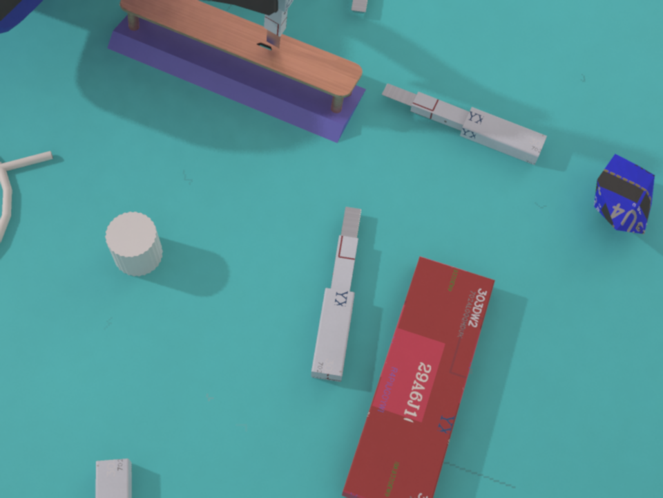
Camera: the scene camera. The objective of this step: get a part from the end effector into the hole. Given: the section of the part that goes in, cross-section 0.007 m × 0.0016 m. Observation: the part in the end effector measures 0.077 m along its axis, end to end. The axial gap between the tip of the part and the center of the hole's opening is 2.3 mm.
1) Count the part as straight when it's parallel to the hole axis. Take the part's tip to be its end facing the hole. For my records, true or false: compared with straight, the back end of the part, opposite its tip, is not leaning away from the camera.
True
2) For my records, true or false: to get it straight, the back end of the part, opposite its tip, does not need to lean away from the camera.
False
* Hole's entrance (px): (264, 45)
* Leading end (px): (273, 43)
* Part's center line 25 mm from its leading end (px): (275, 16)
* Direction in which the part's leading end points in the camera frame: [-0.10, 0.26, 0.96]
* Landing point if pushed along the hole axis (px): (273, 47)
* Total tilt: 20°
